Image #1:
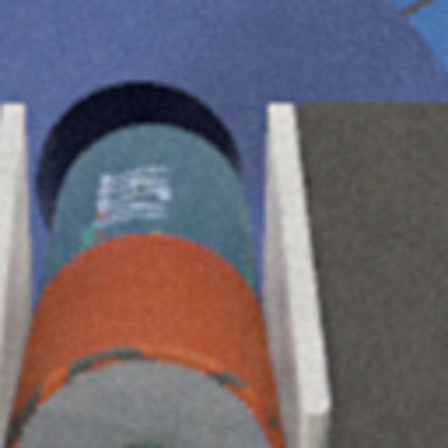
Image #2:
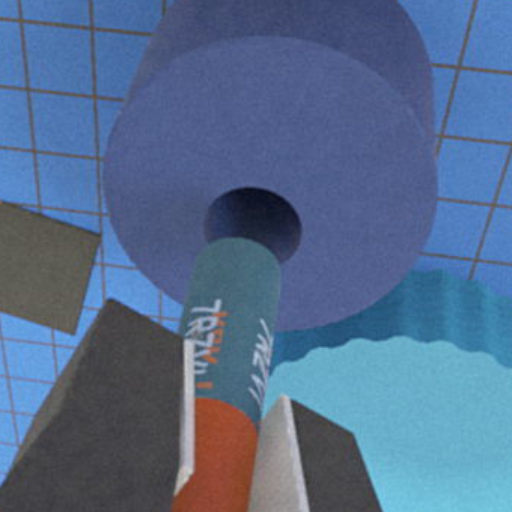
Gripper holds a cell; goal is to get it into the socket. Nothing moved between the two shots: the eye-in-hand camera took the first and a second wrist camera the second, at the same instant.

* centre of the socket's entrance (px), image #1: (139, 183)
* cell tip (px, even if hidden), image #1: (152, 218)
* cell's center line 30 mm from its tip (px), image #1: (147, 375)
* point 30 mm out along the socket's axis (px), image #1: (132, 317)
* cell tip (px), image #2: (237, 273)
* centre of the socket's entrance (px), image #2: (252, 230)
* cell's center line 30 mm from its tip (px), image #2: (199, 462)
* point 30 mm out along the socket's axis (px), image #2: (219, 397)
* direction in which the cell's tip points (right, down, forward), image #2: [0.15, -0.73, 0.67]
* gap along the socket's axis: 9.4 mm
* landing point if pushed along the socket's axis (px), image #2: (246, 227)
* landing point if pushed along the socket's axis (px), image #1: (152, 183)
